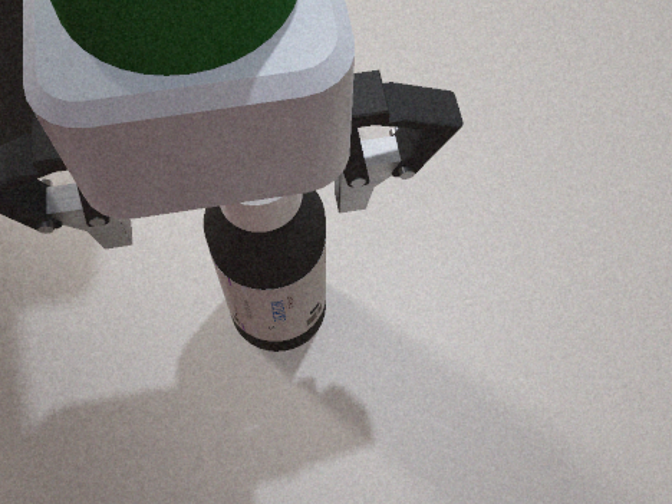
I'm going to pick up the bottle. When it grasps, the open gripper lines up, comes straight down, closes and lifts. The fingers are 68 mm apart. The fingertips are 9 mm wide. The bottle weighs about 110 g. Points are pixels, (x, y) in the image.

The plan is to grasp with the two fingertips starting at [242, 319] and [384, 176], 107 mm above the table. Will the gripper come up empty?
Yes
